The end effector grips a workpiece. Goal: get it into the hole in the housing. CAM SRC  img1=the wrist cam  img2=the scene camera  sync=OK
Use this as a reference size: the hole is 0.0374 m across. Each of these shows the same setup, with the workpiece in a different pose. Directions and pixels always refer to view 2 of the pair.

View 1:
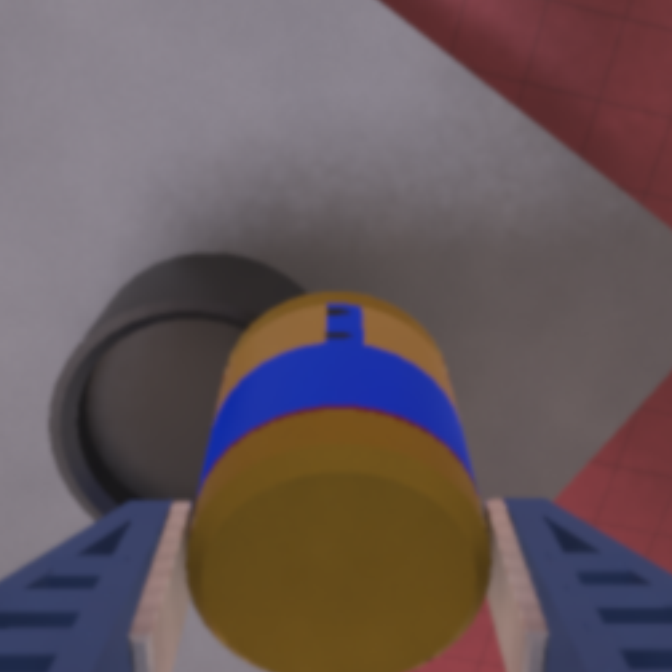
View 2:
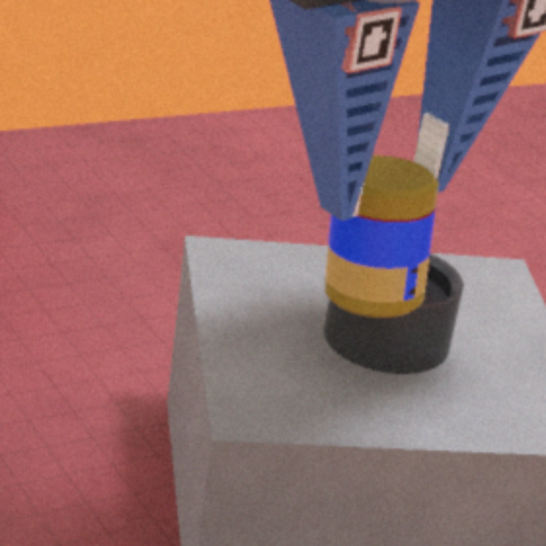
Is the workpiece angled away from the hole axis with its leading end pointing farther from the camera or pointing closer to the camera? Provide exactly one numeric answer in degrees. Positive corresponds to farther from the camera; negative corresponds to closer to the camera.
-3
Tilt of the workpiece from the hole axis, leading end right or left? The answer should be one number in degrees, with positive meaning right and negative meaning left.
4
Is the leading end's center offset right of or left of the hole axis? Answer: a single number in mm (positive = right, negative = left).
-7.1
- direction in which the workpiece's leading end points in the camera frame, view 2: [-0.10, 0.85, 0.52]
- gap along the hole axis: 1.4 mm

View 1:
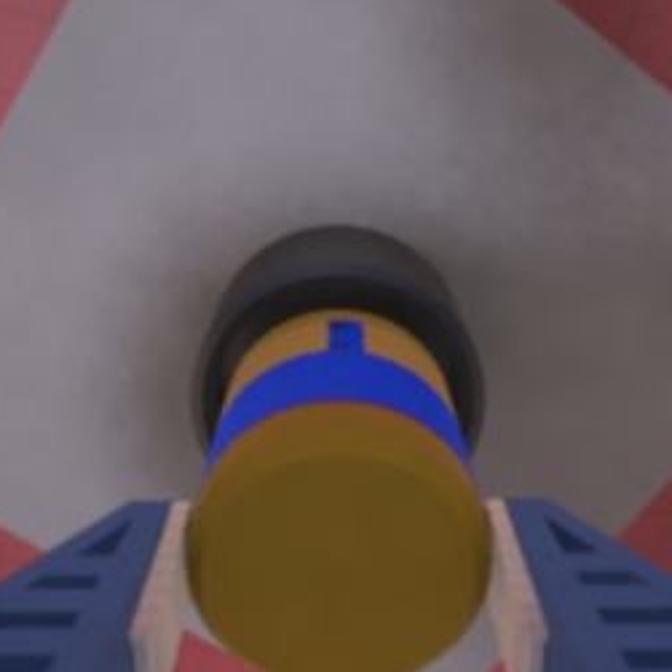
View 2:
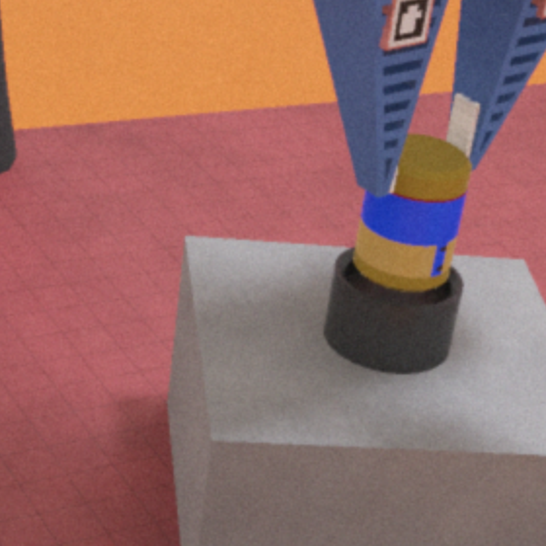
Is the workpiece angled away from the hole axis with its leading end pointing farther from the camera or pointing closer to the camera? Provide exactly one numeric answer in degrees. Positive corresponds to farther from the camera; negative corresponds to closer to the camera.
0
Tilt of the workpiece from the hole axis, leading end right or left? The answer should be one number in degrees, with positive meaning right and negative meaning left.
0
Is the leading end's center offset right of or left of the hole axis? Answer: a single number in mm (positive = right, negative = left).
0.0
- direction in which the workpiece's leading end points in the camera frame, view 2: [-0.16, 0.81, 0.57]
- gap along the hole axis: 1.6 mm

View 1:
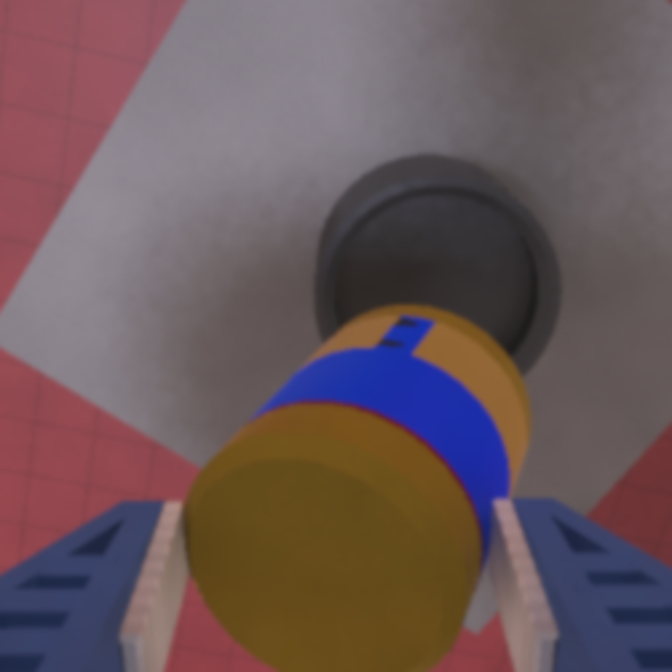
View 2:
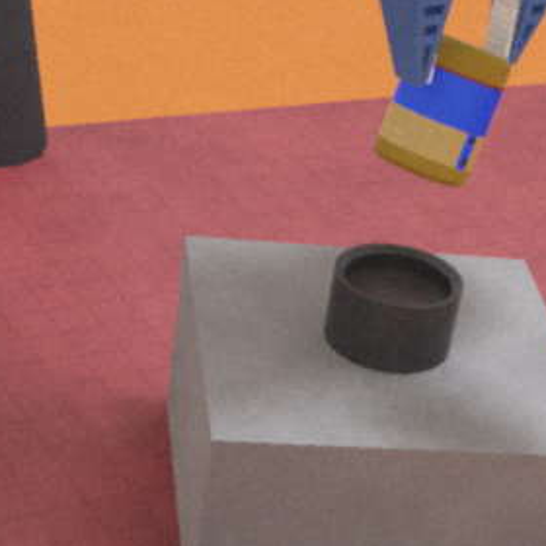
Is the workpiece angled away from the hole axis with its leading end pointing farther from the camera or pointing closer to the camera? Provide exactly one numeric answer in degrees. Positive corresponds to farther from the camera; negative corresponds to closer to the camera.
-18
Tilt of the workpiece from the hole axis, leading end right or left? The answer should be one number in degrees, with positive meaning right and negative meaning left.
-11
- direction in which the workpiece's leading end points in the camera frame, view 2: [-0.36, 0.89, 0.28]
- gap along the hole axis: 35.3 mm

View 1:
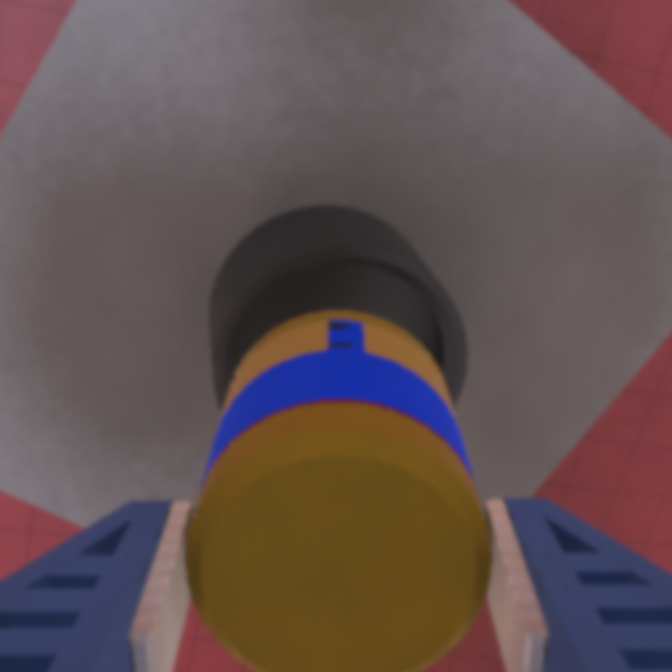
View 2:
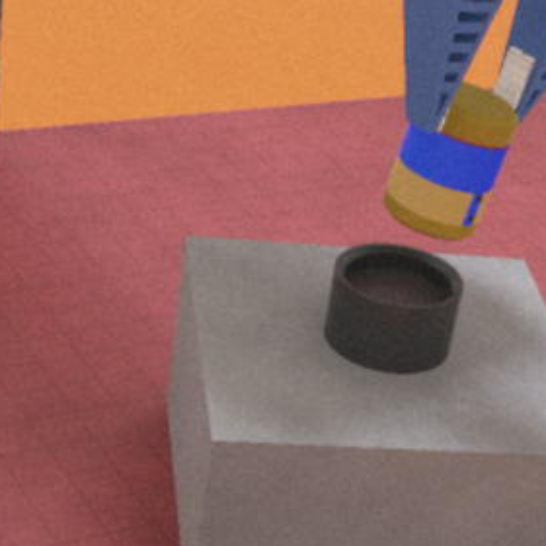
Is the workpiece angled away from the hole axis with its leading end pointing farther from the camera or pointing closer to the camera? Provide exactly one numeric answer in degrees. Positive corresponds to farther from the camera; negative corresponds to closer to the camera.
-4
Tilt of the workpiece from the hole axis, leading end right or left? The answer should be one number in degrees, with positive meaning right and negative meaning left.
-9
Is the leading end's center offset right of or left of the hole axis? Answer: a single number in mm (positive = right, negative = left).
5.6
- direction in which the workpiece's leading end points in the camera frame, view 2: [-0.31, 0.81, 0.50]
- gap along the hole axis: 22.0 mm

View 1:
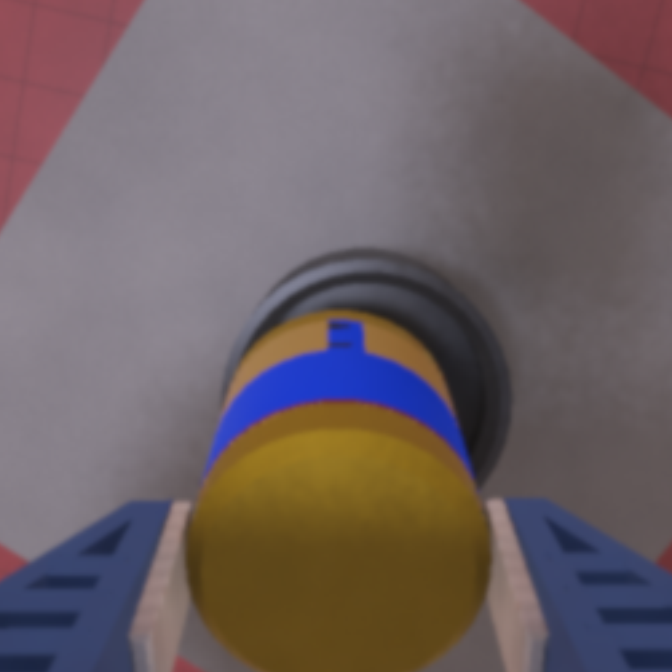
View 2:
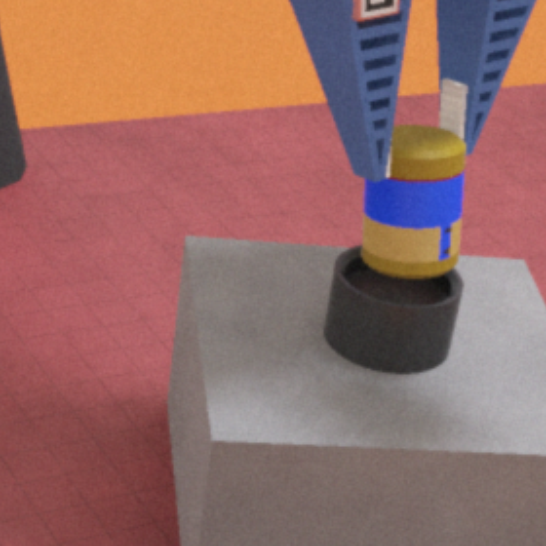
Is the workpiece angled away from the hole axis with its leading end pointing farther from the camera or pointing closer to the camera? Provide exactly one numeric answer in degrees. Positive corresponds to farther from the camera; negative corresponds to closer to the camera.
-6
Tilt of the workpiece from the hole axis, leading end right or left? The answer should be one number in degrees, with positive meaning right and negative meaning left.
8
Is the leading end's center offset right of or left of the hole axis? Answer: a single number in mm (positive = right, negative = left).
2.8
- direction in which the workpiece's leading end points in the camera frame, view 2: [-0.04, 0.88, 0.48]
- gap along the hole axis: 3.5 mm
